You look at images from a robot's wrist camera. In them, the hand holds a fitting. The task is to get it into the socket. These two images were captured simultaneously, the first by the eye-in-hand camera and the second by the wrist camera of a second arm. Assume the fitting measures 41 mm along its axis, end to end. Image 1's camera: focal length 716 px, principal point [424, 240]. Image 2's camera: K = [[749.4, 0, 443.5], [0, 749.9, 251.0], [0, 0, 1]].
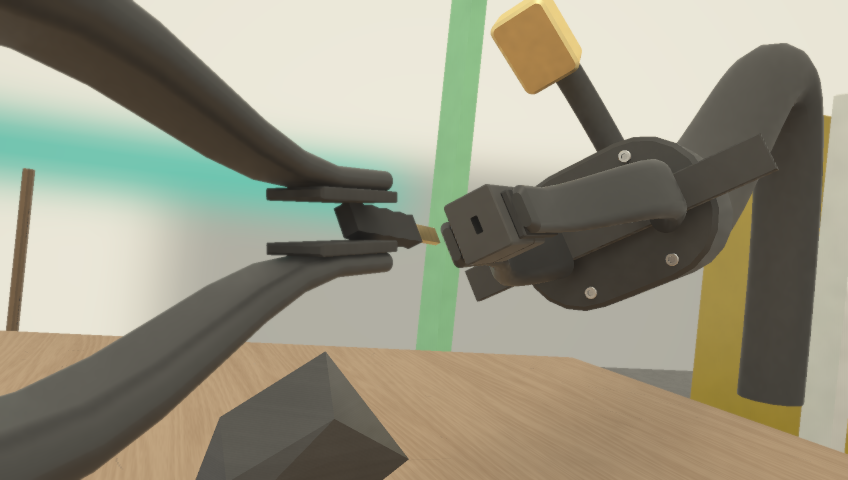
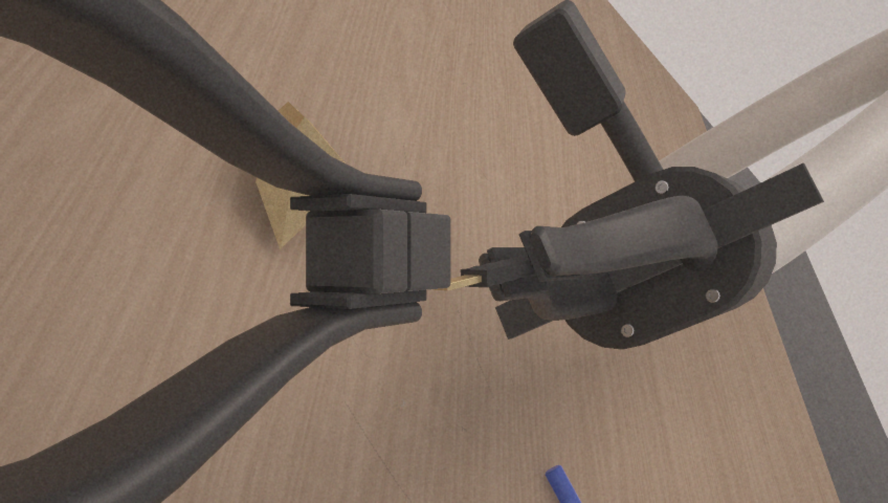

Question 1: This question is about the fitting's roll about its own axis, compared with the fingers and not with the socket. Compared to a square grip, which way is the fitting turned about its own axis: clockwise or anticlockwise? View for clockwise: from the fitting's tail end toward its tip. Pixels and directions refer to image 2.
anticlockwise

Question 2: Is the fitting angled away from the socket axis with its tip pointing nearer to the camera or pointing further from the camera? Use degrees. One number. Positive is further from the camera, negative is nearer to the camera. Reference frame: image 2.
4

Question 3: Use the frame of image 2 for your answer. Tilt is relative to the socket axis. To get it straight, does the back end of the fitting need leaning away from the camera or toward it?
Away from the camera

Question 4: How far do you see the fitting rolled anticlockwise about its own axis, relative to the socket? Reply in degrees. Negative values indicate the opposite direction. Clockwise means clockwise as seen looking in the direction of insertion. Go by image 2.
1

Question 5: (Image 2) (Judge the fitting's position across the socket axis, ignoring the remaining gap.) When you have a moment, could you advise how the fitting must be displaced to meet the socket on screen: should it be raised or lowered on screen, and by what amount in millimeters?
Raised, 7.4 mm

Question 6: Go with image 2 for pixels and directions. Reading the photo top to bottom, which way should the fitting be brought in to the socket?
Toward the top

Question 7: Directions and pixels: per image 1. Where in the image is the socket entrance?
[476, 224]

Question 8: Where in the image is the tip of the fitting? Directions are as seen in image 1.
[435, 236]

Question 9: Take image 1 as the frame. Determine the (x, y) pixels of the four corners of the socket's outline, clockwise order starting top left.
[469, 218], [476, 214], [483, 231], [476, 235]

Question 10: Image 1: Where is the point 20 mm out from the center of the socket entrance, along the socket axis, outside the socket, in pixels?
[438, 225]

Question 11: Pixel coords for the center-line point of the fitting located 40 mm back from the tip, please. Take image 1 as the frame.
[348, 219]

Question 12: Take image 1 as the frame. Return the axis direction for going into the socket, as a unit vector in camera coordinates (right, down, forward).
[0.49, -0.02, 0.87]

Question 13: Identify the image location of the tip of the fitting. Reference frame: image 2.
[439, 286]

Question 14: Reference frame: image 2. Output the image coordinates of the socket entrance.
[415, 251]

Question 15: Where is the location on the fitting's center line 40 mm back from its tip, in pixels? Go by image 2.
[529, 264]

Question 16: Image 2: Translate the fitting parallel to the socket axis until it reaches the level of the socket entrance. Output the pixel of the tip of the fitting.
[416, 288]

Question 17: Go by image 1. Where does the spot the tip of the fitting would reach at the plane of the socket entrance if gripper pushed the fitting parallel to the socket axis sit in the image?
[452, 236]

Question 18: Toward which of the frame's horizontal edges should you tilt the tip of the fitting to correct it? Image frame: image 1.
Toward the top edge

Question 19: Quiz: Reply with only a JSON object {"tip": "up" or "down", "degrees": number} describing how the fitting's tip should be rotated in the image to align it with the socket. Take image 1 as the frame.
{"tip": "up", "degrees": 6}
